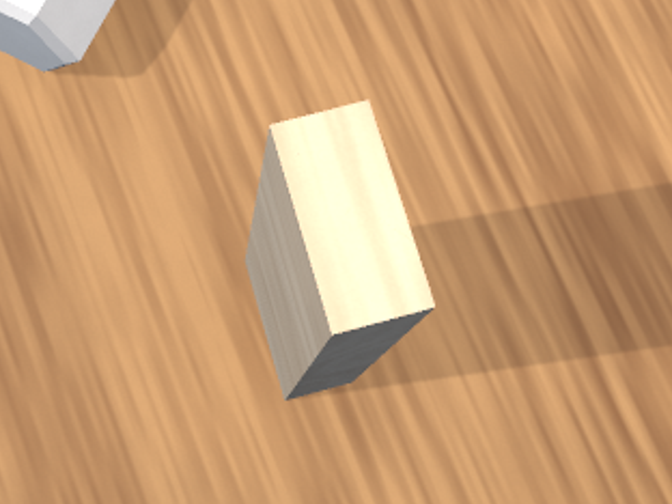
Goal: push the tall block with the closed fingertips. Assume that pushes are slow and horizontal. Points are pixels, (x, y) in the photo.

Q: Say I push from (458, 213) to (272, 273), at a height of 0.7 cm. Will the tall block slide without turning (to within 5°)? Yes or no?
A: No
